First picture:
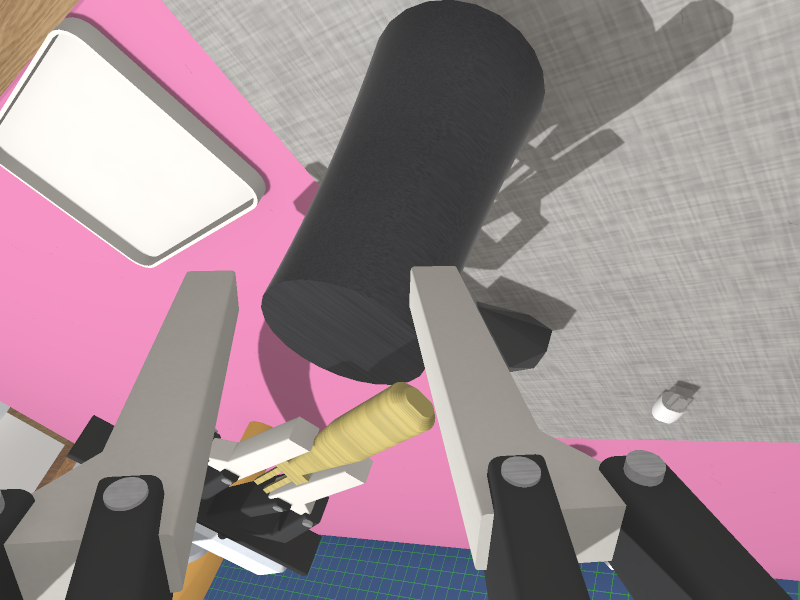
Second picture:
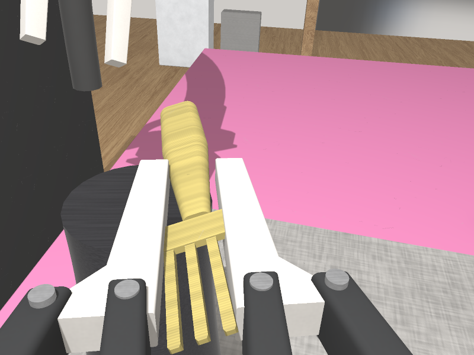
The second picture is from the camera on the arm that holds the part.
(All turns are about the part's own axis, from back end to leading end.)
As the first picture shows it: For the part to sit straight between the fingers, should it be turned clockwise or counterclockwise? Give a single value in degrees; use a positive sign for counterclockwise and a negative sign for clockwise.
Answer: 16
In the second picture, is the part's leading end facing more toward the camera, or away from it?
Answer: Away
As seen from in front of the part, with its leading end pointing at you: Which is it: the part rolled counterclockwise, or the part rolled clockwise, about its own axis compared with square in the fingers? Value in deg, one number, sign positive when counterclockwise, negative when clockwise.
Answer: -16
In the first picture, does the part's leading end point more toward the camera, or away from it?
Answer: Toward
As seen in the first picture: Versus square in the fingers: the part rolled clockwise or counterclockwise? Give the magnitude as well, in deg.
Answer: Clockwise, 16°
